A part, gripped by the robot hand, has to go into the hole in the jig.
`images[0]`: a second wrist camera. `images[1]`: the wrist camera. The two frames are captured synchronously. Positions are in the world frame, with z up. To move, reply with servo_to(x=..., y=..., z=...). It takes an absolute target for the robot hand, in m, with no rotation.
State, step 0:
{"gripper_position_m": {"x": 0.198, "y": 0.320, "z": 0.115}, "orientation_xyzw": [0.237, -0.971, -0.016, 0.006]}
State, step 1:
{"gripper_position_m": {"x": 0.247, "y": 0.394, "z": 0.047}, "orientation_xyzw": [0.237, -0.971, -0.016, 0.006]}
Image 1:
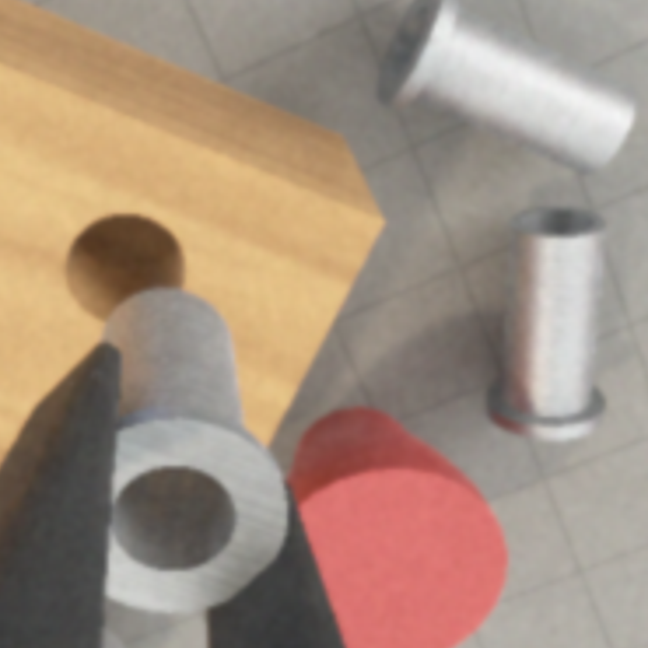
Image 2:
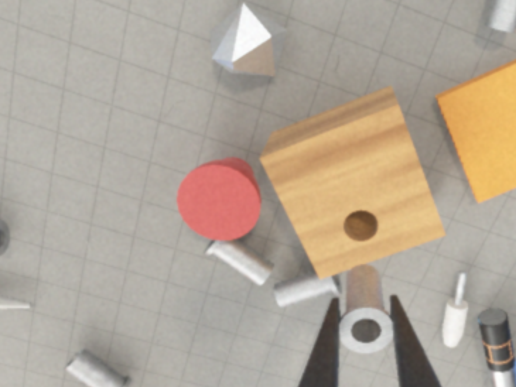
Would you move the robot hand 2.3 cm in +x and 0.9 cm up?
servo_to(x=0.270, y=0.394, z=0.056)
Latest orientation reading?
[0.237, -0.971, -0.016, 0.006]
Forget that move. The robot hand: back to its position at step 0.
servo_to(x=0.198, y=0.320, z=0.115)
